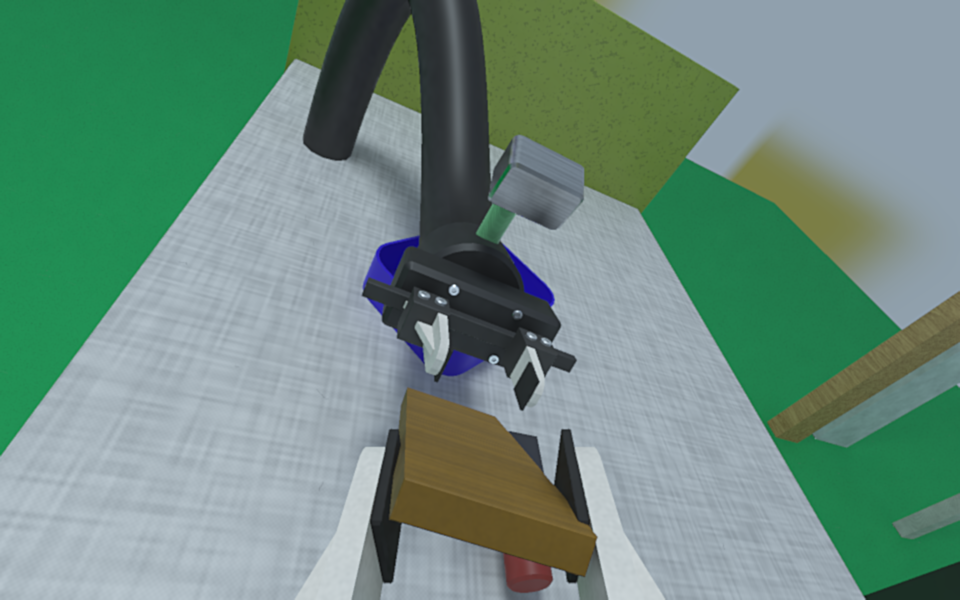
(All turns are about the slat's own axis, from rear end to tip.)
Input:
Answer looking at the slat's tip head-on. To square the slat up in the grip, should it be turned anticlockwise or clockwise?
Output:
clockwise

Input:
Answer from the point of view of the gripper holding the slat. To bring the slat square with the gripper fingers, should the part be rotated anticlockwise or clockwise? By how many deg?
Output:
20° anticlockwise

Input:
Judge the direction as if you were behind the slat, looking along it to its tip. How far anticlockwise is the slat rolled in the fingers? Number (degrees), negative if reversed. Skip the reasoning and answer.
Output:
-20
